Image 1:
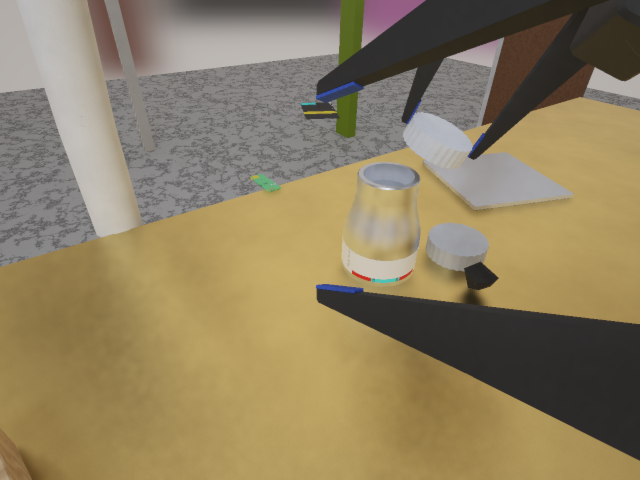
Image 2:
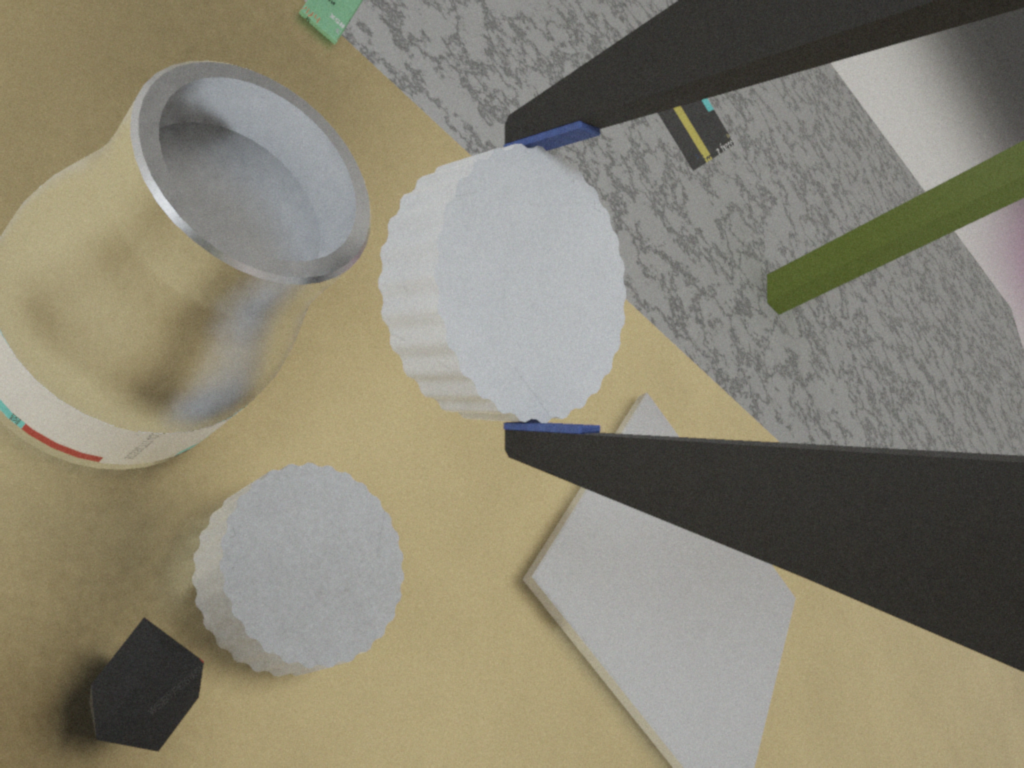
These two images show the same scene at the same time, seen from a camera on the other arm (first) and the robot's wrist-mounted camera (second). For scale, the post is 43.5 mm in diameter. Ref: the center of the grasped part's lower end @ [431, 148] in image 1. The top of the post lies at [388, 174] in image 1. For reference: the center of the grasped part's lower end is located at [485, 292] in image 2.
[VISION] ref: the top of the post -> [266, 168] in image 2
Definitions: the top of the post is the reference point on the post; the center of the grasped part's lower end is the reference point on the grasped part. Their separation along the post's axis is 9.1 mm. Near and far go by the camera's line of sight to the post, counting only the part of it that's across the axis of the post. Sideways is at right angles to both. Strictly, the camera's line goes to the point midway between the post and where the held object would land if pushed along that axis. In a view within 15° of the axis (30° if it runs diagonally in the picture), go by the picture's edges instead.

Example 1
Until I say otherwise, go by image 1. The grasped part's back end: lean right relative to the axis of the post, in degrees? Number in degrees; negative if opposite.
21
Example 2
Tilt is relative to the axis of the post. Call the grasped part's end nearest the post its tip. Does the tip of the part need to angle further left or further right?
Further right
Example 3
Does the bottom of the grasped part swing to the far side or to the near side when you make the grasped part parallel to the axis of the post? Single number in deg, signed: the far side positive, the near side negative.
-3
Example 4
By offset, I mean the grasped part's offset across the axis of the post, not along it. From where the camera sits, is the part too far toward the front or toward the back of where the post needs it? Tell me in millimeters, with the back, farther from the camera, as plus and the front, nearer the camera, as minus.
+34 mm
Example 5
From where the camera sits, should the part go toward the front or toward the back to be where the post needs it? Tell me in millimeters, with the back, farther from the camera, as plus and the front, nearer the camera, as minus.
-34 mm
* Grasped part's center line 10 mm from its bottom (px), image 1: [439, 136]
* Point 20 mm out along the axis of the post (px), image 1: [392, 146]
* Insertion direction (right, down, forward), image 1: [-0.01, 0.81, 0.58]
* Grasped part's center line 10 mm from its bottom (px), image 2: [522, 287]
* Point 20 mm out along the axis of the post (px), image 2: [326, 97]
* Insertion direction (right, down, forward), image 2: [-0.67, 0.37, 0.65]
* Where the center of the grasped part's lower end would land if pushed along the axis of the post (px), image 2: [455, 312]
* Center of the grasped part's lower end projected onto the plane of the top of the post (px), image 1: [429, 159]
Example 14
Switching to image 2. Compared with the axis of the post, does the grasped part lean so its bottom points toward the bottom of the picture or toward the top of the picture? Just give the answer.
Up
